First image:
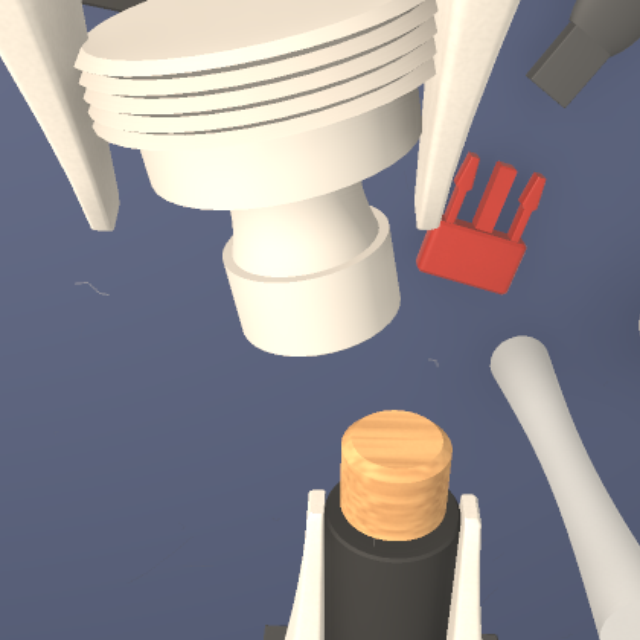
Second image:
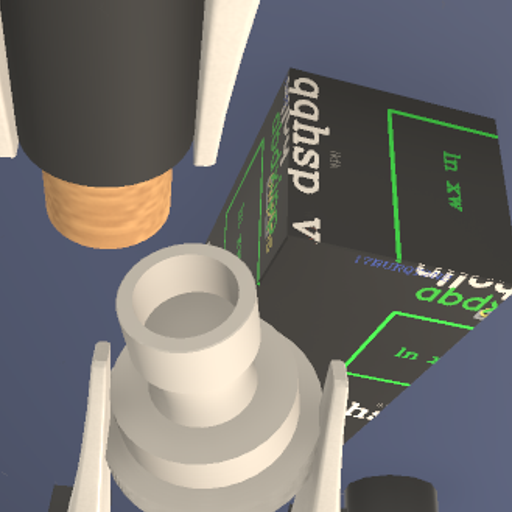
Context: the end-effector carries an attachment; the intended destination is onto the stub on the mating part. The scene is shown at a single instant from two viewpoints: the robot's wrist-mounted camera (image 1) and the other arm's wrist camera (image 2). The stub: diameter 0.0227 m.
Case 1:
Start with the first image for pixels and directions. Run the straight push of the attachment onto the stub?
No. Swing the attachment's tail end 10° to the right, pivoting on its leading end. Move the attachment 16 mm to the right and 3 mm toward the viewer. Then push it straight on.
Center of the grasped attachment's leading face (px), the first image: (320, 310)
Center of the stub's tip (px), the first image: (397, 438)
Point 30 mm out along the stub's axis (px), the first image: (404, 311)
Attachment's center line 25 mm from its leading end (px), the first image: (294, 189)
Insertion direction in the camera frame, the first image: [0.01, 0.83, 0.55]
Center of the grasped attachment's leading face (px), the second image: (185, 294)
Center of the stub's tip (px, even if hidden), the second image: (108, 209)
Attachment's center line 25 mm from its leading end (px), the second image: (198, 361)
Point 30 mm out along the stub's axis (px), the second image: (111, 307)
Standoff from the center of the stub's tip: 28 mm
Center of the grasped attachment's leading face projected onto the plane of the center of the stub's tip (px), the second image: (193, 202)
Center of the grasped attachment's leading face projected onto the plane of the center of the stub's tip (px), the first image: (321, 426)
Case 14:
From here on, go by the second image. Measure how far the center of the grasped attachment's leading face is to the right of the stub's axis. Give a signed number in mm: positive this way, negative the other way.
+16
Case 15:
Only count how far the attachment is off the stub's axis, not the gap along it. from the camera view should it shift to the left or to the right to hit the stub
to the left
